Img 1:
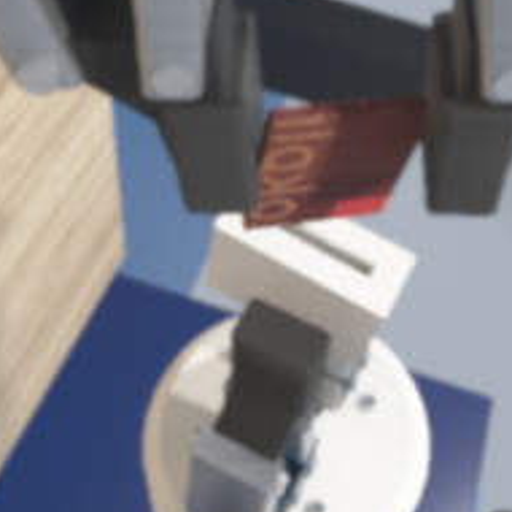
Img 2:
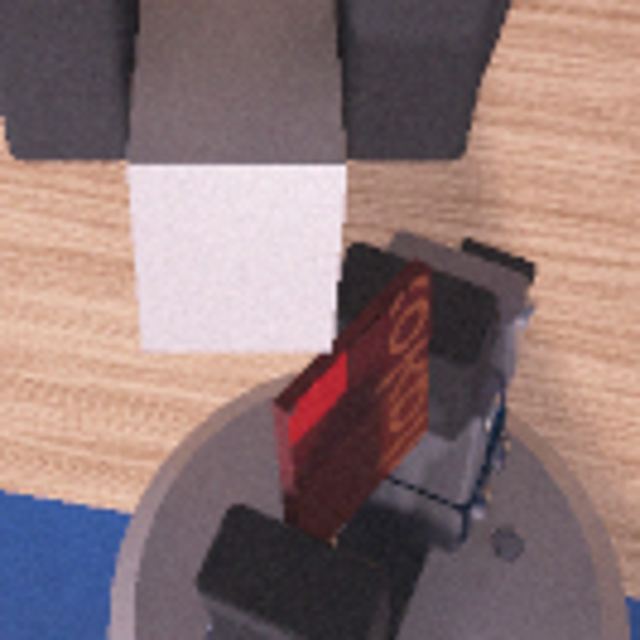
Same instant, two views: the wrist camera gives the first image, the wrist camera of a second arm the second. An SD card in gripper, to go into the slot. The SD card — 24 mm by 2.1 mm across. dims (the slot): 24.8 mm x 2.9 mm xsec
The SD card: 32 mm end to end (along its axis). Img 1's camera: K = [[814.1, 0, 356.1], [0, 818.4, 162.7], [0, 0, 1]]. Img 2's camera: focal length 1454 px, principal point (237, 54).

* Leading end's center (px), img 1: (312, 217)
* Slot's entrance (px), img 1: (316, 241)
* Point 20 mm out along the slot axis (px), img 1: (337, 183)
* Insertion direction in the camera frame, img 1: [-0.22, 0.60, 0.77]
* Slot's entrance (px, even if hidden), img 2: (237, 176)
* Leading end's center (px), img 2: (353, 330)
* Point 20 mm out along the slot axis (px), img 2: (237, 303)
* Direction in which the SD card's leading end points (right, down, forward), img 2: [-0.08, -0.74, -0.67]
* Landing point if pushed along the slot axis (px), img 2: (368, 179)
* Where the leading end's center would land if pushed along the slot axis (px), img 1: (289, 288)

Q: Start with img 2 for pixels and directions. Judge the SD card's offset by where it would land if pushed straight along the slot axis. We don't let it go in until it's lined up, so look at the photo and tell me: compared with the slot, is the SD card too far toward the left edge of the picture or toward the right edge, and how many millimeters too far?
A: Toward the right edge, 12 mm

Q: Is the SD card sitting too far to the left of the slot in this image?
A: No

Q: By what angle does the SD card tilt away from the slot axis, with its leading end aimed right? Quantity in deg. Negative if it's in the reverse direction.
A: -5

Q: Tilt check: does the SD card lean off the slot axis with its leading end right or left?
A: Left

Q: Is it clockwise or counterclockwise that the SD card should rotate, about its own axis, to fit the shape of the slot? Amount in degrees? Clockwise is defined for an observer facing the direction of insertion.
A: Clockwise, 42°

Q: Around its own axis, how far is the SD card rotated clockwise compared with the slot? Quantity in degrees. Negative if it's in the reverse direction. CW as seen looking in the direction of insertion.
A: -42

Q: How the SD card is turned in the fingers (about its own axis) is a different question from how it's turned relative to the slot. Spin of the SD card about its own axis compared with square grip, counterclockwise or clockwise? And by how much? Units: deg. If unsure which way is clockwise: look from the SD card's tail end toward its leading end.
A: Counterclockwise, 15°

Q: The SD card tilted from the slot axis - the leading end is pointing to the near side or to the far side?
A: Far side

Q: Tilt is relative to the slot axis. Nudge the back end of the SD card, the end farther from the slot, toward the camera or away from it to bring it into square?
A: Away from it

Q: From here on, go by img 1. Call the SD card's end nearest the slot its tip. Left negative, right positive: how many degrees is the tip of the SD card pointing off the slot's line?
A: -2°

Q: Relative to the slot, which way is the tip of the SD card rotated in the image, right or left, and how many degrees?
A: Left, 2 degrees

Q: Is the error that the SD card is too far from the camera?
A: No

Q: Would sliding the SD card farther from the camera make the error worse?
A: No

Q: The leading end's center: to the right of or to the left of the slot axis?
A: Left

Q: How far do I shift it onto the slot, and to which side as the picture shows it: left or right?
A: 2 mm to the right
